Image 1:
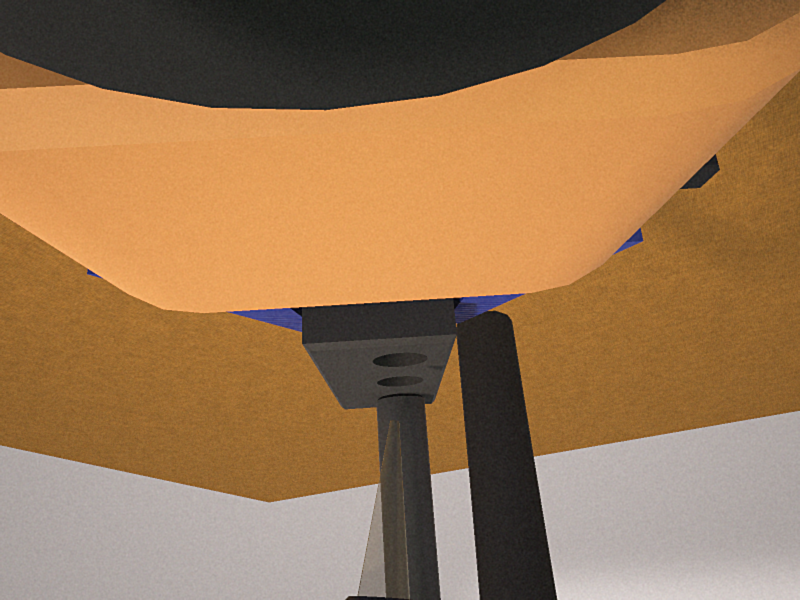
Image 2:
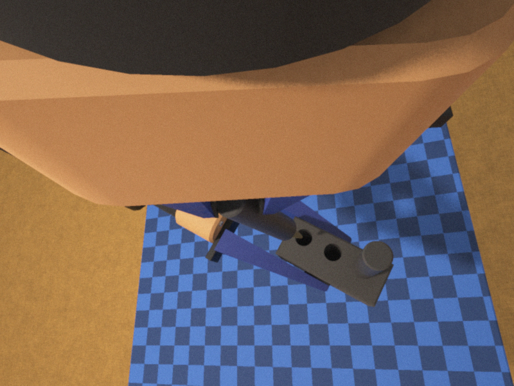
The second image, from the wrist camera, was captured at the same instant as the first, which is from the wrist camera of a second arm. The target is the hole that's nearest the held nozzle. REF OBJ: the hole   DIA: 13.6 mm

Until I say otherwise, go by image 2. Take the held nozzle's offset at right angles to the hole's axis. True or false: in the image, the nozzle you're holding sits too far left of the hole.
True
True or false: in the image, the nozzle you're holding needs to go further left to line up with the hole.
False
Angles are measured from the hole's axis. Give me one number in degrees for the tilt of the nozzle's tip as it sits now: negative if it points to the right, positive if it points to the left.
-13°
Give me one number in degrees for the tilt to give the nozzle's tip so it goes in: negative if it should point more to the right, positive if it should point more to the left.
+13°
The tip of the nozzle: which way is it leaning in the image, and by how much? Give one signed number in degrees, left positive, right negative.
-13°
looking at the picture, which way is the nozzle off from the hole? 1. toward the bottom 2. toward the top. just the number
1
